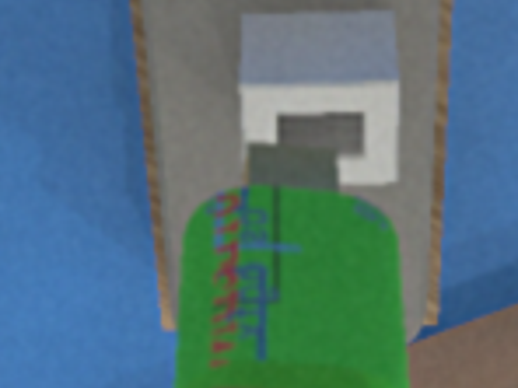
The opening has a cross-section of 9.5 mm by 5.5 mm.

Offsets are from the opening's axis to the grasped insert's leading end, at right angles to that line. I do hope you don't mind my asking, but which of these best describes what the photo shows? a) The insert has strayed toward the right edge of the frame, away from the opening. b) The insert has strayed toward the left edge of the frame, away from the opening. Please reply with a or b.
b

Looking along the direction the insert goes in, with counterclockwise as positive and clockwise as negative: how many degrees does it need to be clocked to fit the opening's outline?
7.7°

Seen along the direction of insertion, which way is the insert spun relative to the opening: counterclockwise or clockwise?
It's spun clockwise.

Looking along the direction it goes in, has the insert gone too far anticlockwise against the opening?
No

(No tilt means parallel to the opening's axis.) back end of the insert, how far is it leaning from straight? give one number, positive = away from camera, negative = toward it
+2.7°

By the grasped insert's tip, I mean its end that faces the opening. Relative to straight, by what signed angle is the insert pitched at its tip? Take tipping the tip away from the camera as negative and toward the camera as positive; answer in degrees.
+2.7°

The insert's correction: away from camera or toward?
Away from the camera.

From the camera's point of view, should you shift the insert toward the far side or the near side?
The far side
